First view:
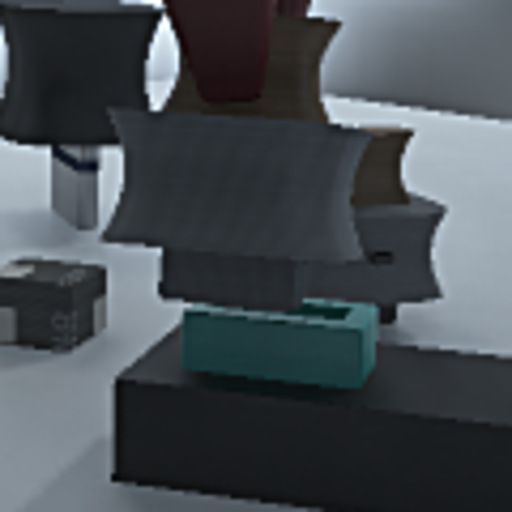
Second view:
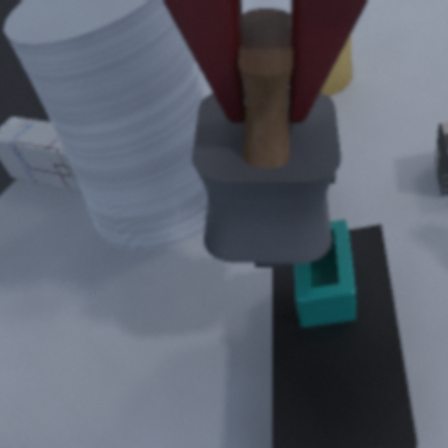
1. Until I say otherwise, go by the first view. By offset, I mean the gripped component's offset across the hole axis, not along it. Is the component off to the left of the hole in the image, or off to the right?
It's off to the left.
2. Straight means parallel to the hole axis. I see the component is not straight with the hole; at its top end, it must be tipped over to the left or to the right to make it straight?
It must be tipped to the left.
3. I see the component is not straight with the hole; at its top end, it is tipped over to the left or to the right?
It is tipped to the right.
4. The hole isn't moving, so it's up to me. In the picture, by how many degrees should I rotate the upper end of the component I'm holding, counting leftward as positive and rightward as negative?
2°
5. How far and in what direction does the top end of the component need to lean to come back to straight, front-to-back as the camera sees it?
11° toward the camera
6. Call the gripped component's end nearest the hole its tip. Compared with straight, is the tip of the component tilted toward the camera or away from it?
The tip is tilted 11° toward the camera.
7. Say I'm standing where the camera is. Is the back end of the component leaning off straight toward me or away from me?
Away
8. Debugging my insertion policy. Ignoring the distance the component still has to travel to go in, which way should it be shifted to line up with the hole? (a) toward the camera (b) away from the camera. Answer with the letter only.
b
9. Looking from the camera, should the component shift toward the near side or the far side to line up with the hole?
Far side
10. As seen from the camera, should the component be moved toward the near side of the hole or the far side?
far
